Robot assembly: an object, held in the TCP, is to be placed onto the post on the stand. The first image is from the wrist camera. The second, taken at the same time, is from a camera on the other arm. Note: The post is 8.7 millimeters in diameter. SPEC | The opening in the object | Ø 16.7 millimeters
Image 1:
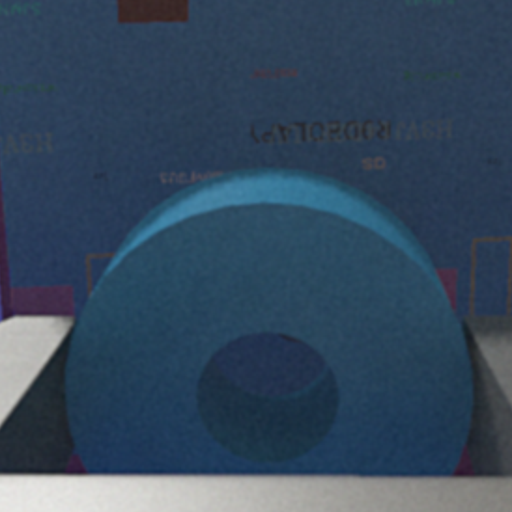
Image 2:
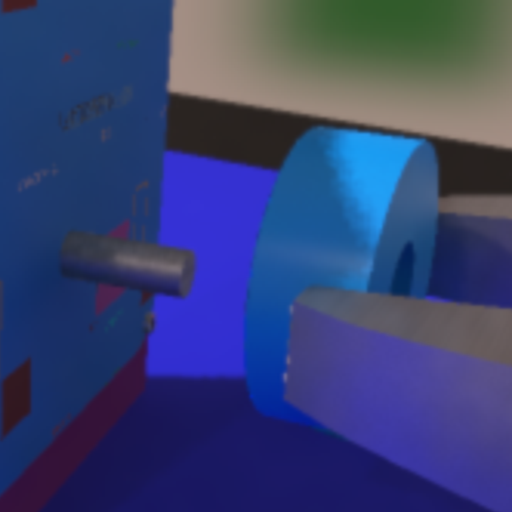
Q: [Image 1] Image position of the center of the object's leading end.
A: [271, 339]
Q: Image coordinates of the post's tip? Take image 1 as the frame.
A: [299, 317]
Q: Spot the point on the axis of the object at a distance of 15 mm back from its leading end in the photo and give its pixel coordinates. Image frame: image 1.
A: [268, 389]
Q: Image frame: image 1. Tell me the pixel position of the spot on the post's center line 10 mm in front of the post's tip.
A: [307, 344]
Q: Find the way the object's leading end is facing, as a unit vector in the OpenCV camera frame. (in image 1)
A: [0.04, -0.22, 0.97]
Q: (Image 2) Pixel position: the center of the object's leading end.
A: [296, 273]
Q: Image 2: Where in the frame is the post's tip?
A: [188, 274]
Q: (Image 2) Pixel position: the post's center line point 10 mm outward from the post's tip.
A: [243, 284]
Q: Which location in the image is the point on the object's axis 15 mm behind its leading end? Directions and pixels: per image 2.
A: [385, 290]
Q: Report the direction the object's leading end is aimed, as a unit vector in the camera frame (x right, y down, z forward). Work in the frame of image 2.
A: [-0.91, -0.20, 0.35]
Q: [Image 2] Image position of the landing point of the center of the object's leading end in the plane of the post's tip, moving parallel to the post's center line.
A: [179, 253]
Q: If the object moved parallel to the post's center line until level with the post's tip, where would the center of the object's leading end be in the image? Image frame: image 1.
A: [259, 285]
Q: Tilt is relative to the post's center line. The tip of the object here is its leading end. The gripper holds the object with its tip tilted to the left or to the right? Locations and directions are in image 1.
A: The tip is tilted to the right.
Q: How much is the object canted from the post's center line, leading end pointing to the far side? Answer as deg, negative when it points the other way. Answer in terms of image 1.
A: 3
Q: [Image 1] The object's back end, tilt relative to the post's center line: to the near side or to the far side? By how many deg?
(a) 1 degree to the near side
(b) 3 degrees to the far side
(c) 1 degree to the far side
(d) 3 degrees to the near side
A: d
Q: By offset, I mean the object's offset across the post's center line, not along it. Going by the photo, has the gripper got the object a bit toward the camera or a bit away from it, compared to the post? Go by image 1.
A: A bit toward the camera, 6.8 mm.
